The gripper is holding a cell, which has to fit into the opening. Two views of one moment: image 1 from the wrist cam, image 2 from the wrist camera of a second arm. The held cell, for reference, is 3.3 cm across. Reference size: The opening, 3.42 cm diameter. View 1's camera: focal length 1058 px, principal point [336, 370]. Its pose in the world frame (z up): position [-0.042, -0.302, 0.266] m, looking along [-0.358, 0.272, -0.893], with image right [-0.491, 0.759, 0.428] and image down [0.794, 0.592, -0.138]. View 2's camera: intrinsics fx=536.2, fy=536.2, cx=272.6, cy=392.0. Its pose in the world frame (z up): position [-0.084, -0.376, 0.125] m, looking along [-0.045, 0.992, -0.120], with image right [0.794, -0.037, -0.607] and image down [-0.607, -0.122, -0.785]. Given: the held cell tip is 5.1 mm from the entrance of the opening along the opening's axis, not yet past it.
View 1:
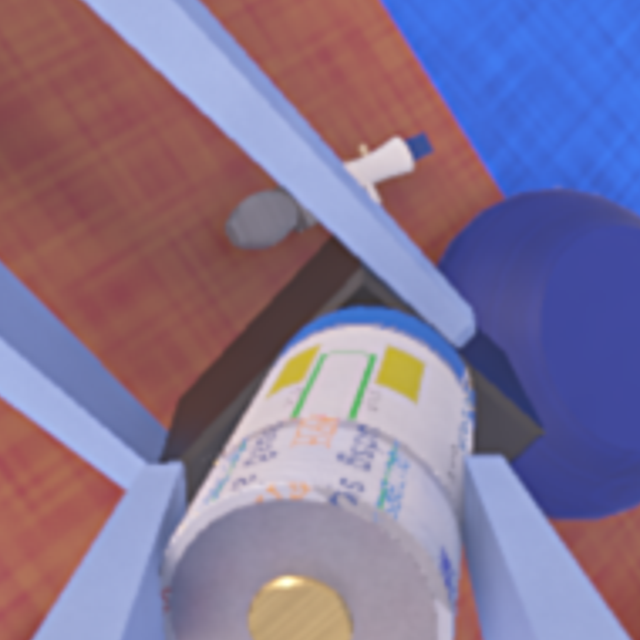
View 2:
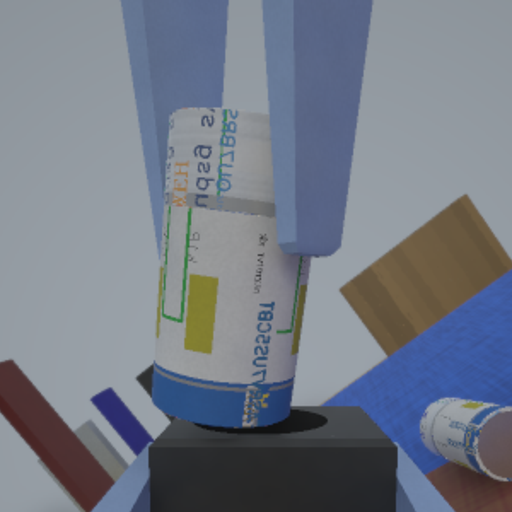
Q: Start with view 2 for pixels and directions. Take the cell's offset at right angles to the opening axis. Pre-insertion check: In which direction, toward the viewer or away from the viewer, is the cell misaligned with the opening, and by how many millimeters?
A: Toward the viewer, 6.5 mm
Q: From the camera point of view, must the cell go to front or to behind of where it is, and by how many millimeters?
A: To behind, 6.5 mm
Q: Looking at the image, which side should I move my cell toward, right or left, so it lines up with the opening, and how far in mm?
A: Right, 9.5 mm
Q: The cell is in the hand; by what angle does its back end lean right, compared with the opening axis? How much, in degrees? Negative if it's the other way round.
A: 7
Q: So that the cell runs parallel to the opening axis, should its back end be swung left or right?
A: left
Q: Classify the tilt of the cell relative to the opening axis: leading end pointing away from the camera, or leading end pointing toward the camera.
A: away
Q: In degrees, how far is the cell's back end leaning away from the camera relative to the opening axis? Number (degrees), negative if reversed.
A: -8
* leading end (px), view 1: [371, 403]
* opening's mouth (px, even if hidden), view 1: [363, 454]
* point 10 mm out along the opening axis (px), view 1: [365, 481]
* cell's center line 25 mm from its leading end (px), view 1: [349, 472]
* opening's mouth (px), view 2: [260, 419]
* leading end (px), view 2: [221, 404]
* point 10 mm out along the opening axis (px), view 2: [260, 380]
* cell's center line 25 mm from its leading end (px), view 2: [232, 299]
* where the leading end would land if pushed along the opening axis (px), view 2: [222, 425]
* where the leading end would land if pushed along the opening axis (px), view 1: [369, 391]
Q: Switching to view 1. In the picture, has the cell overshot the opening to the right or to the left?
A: It has overshot to the right.
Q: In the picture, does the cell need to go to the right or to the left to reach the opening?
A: It needs to go to the left.
